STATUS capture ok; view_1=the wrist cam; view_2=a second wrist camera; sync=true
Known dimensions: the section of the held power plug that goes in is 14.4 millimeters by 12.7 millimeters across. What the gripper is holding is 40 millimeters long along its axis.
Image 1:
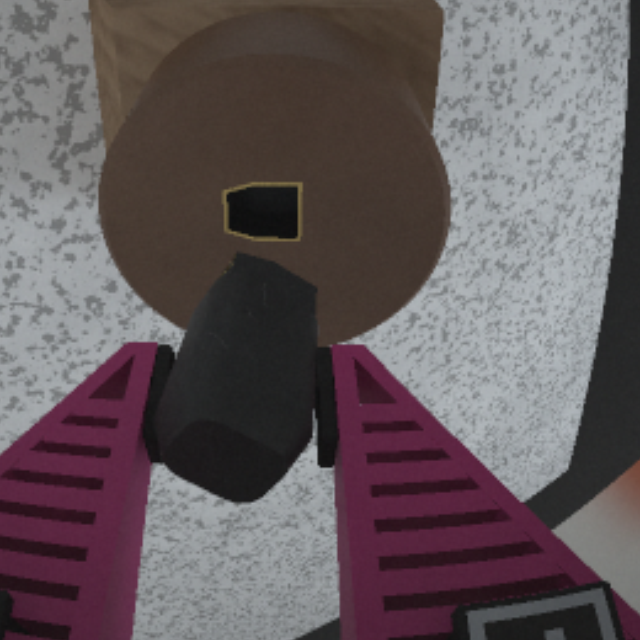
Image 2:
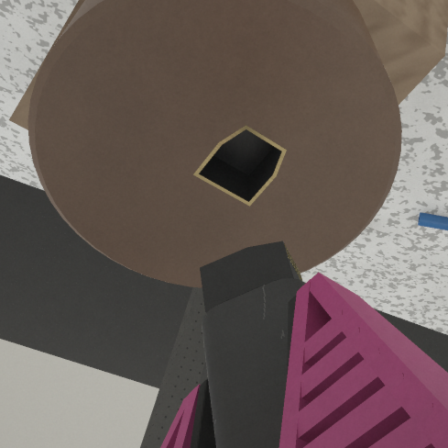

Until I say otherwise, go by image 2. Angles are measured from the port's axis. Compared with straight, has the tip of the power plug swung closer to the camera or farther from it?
closer
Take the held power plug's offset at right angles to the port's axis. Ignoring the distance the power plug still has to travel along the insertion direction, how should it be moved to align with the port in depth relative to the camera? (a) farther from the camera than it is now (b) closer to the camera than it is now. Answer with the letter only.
b
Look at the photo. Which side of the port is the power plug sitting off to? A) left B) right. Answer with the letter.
B
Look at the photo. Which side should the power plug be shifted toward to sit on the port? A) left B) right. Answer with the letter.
A
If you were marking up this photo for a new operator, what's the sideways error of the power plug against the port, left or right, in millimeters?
Right, 1.8 mm
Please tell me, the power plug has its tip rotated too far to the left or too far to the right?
Too far to the left.
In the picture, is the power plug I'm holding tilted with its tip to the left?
Yes
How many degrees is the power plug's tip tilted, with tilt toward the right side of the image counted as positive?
-9°
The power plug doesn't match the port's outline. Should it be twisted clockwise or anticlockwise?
anticlockwise
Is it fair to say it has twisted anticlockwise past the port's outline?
No
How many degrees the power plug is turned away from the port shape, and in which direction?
32° clockwise
